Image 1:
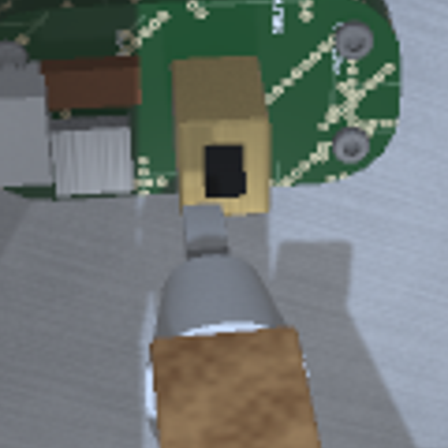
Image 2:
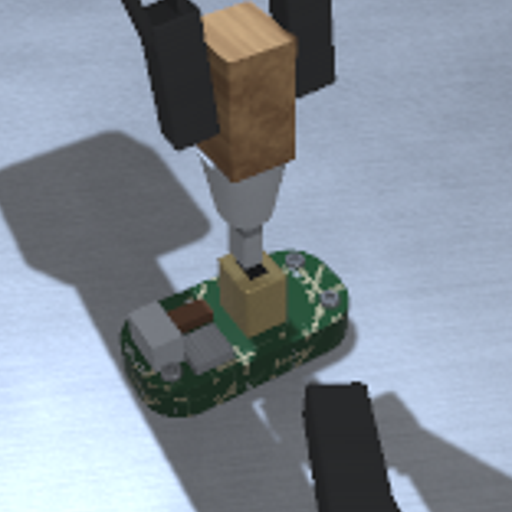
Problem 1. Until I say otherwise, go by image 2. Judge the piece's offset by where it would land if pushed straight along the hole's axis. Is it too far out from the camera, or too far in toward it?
Too far in toward the camera, 3.6 mm.
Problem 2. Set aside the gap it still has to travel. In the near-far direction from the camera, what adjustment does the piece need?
Move it farther from the camera.
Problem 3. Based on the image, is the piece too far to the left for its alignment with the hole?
Yes
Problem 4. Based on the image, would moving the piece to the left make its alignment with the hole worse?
Yes
